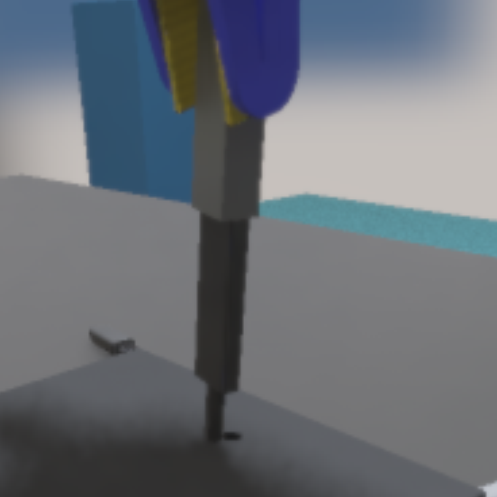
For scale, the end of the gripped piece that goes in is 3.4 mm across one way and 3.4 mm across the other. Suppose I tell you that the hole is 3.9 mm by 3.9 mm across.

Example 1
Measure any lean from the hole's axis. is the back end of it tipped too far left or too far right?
right

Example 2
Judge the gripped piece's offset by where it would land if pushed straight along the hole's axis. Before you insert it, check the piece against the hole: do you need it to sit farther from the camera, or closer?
Farther

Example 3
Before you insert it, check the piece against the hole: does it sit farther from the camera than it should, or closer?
Closer

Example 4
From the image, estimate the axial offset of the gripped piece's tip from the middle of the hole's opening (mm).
1 mm

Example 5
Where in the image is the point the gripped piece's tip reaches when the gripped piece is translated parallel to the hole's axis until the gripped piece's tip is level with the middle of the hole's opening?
(213, 444)

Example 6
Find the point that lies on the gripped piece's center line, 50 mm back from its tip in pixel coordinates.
(227, 165)

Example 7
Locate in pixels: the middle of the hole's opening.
(231, 436)

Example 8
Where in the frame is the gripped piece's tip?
(213, 437)

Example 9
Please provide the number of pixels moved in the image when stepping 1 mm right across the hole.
5.1
